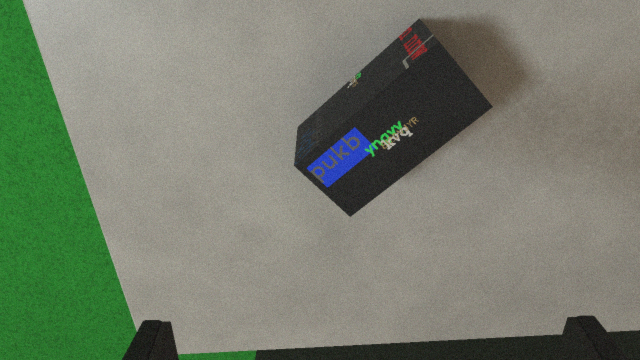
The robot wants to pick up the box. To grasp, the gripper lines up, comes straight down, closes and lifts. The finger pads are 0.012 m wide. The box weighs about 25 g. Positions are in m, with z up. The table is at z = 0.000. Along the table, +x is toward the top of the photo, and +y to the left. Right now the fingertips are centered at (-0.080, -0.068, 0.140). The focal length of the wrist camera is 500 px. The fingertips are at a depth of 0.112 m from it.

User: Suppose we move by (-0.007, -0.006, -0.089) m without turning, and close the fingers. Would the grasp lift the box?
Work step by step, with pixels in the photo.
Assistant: Open fingertips: (252, 175) and (474, 173)
Their height above the table: 0.051 m
Way in: clear.
Between the pads: nothing. They close 0.011 m short of it.
Answer: No.

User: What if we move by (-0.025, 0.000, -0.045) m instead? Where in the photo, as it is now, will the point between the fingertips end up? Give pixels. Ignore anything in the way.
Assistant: (352, 286)

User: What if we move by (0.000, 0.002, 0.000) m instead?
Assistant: (357, 337)

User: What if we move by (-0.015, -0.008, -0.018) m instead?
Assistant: (389, 325)

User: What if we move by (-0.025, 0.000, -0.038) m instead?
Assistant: (353, 302)

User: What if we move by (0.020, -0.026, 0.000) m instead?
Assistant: (499, 266)

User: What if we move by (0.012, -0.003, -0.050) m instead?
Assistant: (364, 179)

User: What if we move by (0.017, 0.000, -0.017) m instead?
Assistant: (364, 233)
